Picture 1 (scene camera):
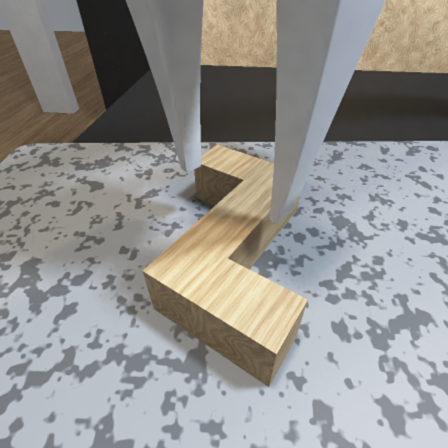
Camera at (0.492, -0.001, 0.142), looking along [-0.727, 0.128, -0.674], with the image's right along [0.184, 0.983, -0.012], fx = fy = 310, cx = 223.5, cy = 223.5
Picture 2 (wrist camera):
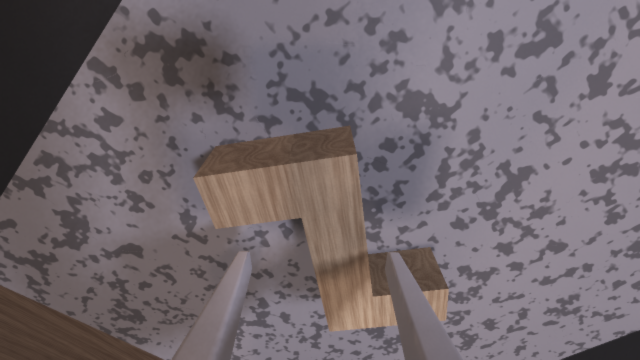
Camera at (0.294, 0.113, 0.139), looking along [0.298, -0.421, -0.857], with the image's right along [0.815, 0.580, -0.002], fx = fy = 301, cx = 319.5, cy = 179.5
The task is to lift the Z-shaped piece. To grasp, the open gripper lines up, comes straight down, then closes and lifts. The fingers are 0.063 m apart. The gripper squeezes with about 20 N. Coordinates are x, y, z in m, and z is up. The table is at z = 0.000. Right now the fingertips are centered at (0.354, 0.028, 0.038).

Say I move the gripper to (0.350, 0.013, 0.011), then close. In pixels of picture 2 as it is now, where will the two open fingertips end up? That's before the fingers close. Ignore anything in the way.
(241, 236) and (354, 237)

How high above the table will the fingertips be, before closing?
0.011 m

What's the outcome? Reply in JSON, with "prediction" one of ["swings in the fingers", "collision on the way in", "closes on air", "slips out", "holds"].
{"prediction": "collision on the way in"}
